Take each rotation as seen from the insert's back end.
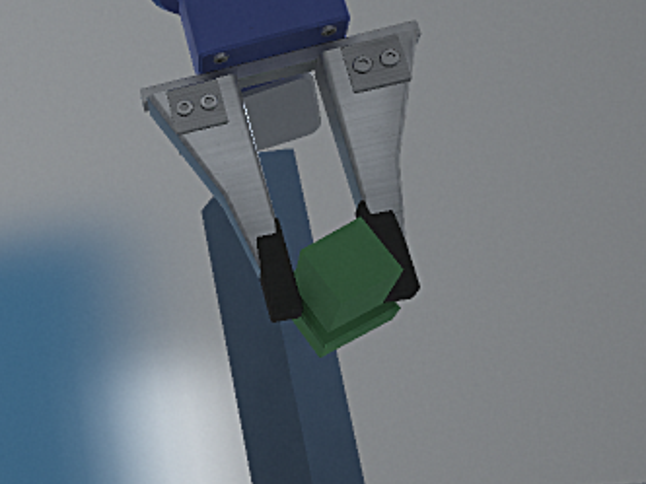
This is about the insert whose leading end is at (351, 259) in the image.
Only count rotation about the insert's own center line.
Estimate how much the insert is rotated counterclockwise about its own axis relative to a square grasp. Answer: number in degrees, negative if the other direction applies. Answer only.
-20.0
